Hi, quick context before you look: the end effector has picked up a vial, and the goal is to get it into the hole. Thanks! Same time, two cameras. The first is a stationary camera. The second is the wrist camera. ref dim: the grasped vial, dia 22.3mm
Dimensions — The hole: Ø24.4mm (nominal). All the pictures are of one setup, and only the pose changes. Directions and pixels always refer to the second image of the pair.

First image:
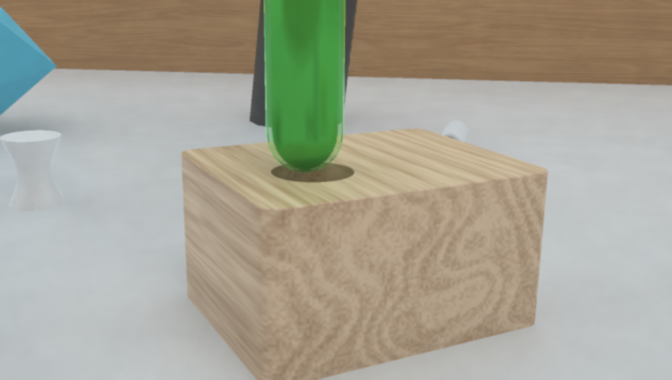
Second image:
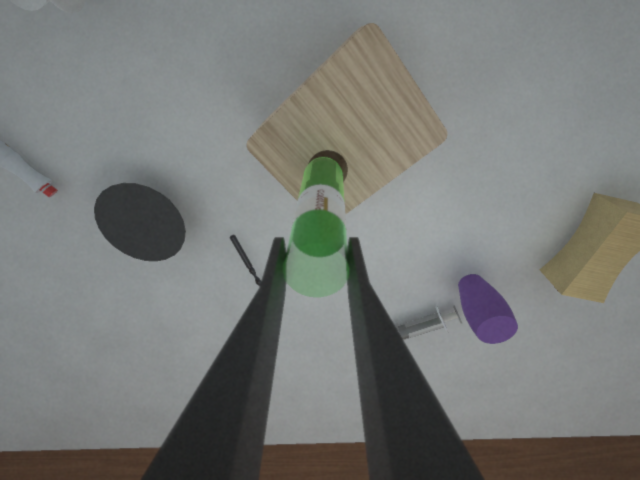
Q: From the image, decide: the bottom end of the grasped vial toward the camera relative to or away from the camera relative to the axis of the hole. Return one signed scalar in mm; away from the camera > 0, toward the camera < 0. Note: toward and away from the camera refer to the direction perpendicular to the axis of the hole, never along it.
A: 0.3
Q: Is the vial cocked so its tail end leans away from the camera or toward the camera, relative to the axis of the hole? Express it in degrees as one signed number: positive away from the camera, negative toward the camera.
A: 0
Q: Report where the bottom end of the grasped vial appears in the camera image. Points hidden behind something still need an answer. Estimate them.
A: (323, 170)
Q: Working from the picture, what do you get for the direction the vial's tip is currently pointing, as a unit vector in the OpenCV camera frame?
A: [0.04, -0.52, 0.85]

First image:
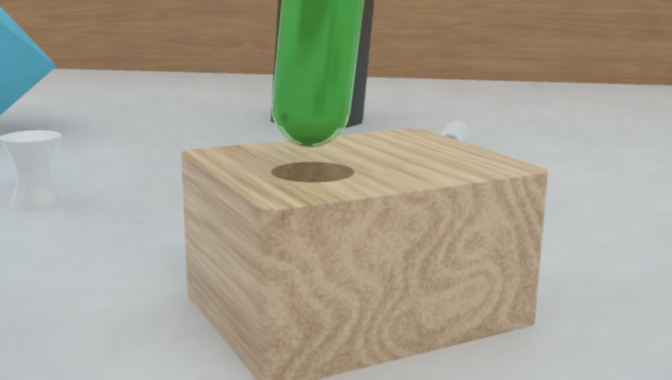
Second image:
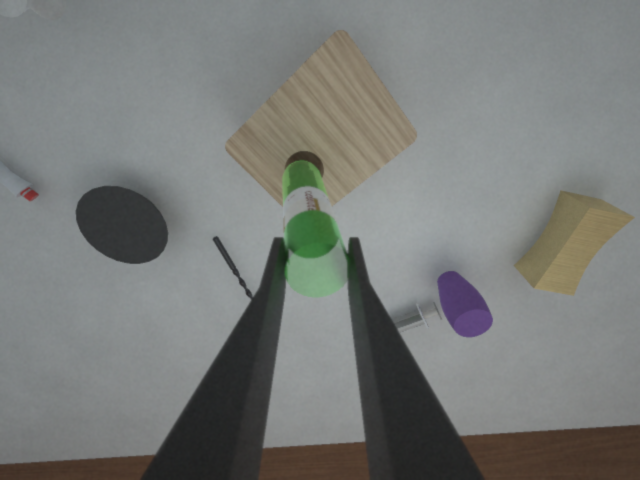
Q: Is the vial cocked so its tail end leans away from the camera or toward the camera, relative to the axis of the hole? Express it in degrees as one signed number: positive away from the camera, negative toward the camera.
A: -1
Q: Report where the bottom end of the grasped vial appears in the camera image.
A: (300, 174)
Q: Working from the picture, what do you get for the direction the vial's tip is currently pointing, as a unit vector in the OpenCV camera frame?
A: [-0.11, -0.50, 0.86]
